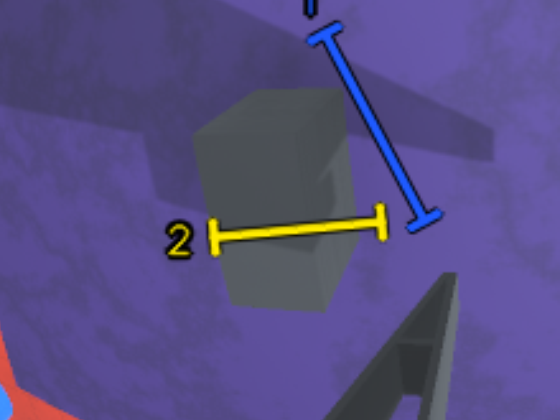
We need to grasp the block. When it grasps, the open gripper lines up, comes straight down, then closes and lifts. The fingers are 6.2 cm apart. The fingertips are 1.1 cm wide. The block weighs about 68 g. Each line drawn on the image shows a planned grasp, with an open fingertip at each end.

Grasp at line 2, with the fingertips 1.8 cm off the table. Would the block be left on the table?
No
